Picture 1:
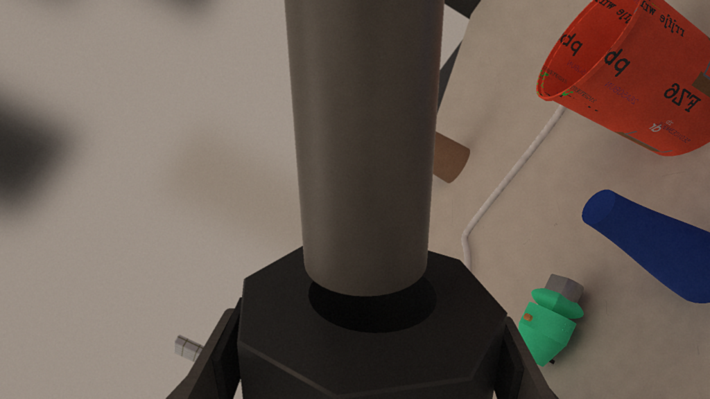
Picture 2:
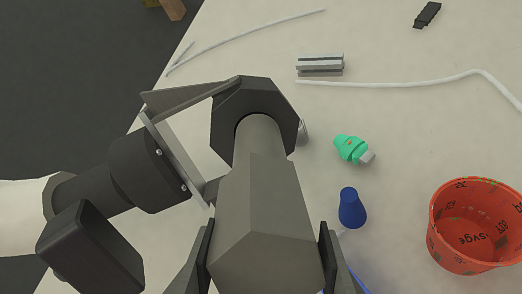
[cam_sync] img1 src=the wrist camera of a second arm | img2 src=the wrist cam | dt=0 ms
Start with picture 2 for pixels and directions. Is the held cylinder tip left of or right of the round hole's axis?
Right
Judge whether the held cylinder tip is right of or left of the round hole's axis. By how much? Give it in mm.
Right, 0.7 mm
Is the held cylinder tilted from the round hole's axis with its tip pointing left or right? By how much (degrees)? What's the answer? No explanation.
Right, 3.9 degrees
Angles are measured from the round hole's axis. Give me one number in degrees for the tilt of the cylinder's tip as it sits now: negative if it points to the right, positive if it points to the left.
-3.9°
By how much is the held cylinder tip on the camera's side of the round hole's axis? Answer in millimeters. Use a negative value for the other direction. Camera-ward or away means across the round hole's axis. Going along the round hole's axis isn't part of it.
2.3
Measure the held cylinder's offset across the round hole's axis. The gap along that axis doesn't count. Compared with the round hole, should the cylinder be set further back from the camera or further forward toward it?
Further back
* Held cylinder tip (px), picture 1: [365, 258]
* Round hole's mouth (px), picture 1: [372, 291]
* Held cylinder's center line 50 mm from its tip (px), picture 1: [364, 49]
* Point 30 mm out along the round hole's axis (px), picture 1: [376, 180]
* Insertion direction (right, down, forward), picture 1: [-0.02, 0.94, 0.35]
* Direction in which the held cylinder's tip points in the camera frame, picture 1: [0.01, 0.91, 0.41]
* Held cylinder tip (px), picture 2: [257, 134]
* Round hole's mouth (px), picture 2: [256, 133]
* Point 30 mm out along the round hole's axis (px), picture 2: [260, 151]
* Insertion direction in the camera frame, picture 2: [-0.11, -0.41, 0.90]
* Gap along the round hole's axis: 8.9 mm
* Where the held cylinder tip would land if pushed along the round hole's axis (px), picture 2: [256, 130]
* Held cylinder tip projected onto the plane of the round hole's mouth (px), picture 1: [364, 288]
